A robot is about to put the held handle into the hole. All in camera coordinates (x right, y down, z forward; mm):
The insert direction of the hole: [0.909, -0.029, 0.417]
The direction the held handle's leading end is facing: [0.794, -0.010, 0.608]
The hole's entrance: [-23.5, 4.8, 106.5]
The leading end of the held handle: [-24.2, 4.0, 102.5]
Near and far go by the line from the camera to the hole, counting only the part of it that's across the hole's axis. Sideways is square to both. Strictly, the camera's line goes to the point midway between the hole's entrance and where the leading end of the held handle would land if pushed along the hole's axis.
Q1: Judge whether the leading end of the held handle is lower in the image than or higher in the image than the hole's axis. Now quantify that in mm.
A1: 1 mm higher
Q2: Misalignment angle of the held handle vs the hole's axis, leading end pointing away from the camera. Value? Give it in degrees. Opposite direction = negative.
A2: 13
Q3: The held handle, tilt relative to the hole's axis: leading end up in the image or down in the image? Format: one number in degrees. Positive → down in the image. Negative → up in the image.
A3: 0
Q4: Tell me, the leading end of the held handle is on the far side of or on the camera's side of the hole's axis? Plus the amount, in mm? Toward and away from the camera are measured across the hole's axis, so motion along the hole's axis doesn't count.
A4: 3 mm to the camera's side
